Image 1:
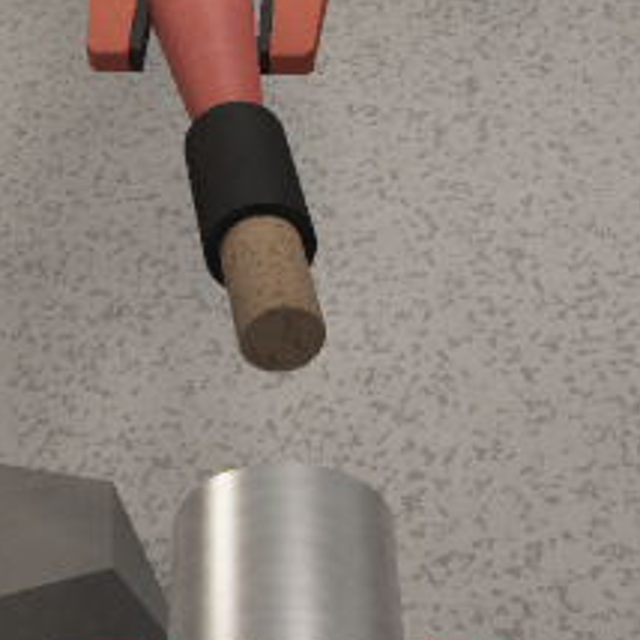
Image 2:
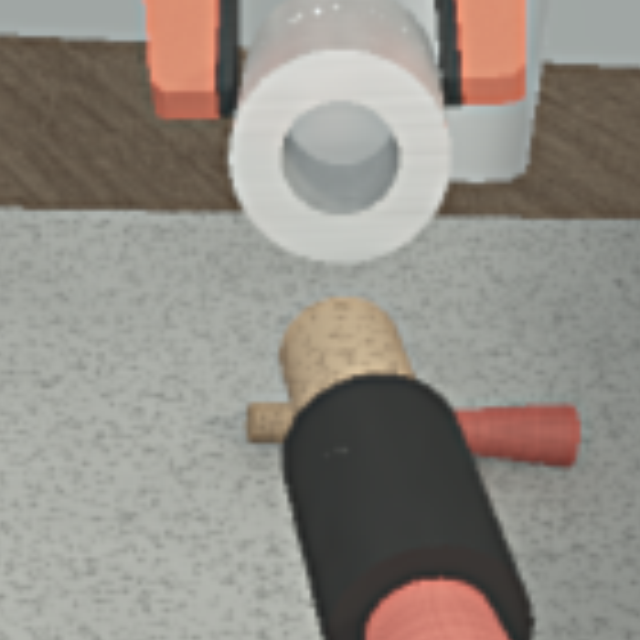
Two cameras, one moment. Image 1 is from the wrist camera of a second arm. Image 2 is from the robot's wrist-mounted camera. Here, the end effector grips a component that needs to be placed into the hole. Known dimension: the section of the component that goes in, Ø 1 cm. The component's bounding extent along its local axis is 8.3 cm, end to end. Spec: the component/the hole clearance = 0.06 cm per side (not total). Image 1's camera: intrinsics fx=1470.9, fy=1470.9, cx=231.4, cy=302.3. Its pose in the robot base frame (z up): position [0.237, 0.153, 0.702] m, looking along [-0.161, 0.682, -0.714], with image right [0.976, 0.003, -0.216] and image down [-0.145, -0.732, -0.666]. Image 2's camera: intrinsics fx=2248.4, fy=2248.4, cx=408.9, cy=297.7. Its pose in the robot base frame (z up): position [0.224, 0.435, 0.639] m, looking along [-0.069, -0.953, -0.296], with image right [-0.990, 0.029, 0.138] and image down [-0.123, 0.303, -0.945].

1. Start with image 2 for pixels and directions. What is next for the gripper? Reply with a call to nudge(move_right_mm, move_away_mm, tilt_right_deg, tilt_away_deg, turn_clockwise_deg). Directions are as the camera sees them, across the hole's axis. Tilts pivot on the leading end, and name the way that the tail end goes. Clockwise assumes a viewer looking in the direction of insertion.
nudge(-0.1, -7.3, -9, -7, 0)
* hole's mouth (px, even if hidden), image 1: x=283, y=531
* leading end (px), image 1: x=283, y=340
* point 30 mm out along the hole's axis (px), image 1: x=279, y=302
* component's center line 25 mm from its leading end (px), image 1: x=252, y=214
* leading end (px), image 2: x=339, y=349
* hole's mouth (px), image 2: x=340, y=158
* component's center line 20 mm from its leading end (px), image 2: x=378, y=472
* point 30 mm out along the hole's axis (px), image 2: x=338, y=259
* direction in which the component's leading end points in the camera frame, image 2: [-0.17, -0.43, 0.89]
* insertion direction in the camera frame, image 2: [-0.02, -0.33, 0.94]
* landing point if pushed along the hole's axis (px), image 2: x=340, y=232
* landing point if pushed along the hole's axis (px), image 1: x=287, y=576
